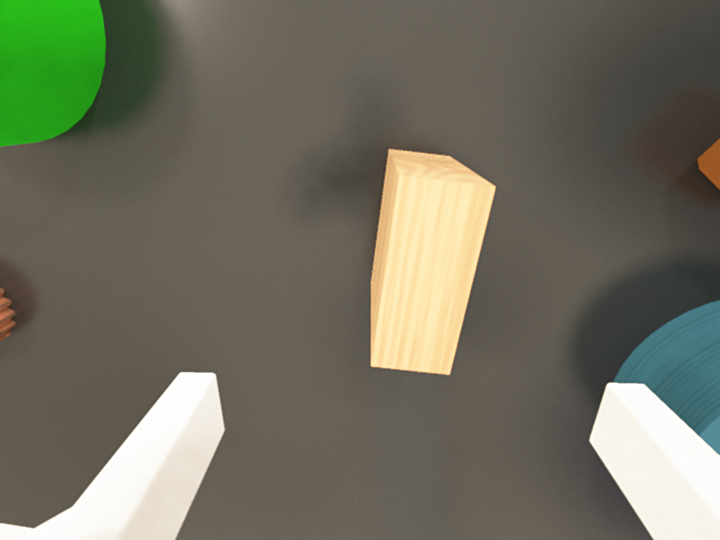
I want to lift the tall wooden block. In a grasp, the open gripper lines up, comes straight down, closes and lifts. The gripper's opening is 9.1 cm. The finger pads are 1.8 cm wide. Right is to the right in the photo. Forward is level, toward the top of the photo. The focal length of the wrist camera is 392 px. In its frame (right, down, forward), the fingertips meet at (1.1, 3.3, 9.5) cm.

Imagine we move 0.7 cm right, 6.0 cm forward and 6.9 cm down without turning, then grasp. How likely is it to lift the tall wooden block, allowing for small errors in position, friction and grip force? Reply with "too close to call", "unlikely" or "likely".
too close to call

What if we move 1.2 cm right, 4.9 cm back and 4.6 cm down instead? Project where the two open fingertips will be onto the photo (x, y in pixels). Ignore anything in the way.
(307, 420) and (536, 427)

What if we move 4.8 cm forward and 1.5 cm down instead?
(214, 194) and (613, 200)

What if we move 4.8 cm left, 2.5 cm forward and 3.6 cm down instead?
(95, 255) and (392, 260)

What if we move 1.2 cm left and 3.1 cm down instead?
(216, 334) and (505, 341)

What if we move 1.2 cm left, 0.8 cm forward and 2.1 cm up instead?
(107, 448) and (601, 462)
